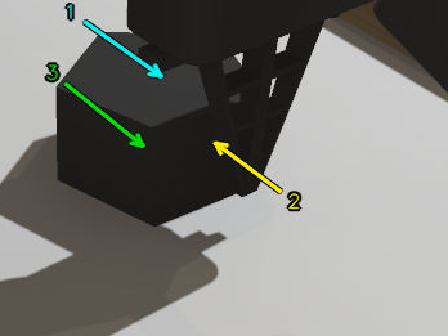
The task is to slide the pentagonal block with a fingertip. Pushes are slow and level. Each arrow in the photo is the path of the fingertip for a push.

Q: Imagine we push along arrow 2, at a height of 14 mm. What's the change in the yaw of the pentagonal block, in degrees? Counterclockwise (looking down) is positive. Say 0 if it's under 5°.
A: 8
